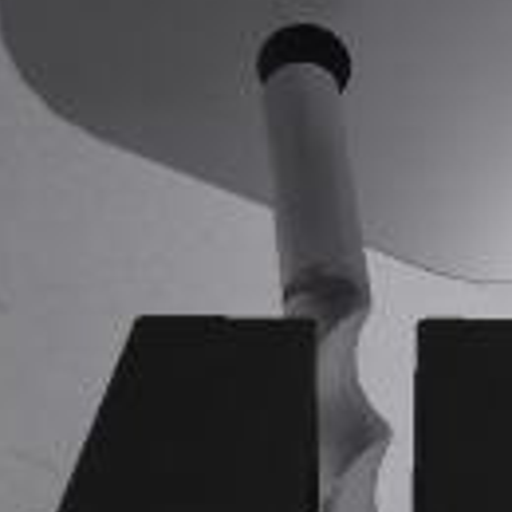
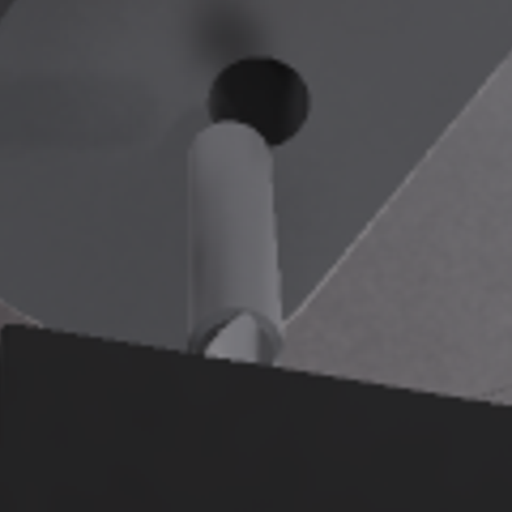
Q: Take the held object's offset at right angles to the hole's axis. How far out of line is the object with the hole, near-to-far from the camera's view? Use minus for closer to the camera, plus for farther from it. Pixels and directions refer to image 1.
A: -2 mm
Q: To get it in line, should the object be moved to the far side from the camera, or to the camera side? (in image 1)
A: To the far side from the camera, 2 mm.
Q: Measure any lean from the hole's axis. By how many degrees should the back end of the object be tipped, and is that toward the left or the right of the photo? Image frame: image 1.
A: 5°, toward the left.
